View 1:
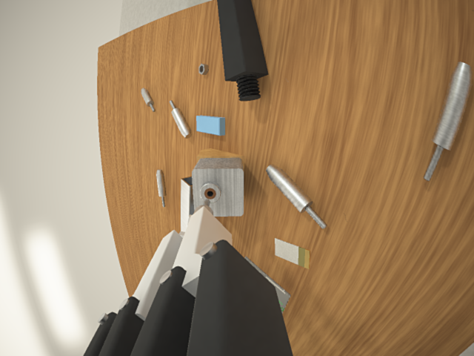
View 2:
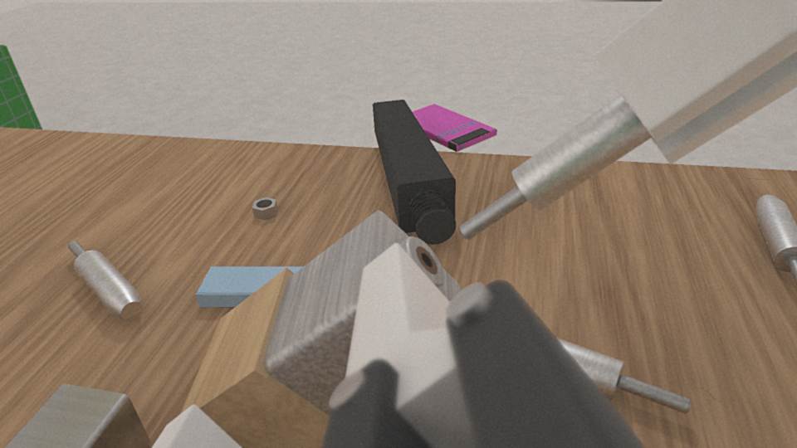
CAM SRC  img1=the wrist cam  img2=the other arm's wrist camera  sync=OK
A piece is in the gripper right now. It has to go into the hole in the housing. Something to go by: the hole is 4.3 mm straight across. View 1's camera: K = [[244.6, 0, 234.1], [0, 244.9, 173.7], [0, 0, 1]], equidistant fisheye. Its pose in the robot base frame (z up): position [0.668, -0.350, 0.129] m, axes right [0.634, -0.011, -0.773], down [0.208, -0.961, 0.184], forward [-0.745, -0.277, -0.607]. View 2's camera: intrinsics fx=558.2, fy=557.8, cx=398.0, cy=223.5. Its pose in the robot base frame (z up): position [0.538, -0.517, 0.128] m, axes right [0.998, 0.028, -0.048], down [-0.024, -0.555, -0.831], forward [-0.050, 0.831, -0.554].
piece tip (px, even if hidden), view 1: (207, 201)
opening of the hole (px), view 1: (210, 193)
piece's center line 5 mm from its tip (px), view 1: (206, 204)
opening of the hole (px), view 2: (426, 260)
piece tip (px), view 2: (463, 233)
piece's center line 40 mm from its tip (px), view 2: (614, 130)
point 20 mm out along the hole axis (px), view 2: (492, 215)
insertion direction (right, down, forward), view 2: [-0.74, 0.55, 0.39]
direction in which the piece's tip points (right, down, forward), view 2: [-0.74, 0.54, 0.39]
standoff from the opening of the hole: 12 mm
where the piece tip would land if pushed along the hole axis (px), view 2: (424, 260)
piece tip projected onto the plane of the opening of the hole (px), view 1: (209, 194)
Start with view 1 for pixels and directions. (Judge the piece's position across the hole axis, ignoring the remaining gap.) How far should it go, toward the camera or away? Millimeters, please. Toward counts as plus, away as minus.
+1 mm
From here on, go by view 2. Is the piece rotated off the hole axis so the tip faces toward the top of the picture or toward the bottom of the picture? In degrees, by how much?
0°
